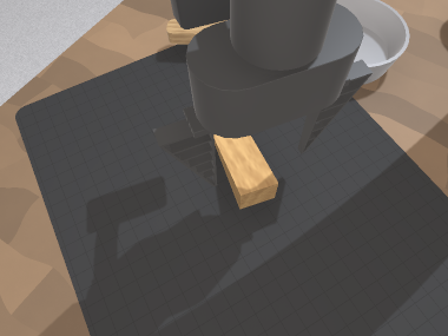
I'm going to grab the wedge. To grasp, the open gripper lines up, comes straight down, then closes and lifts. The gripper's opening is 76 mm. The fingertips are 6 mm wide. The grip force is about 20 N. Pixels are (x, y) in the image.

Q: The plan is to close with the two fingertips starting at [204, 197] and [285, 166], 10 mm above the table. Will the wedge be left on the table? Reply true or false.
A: false
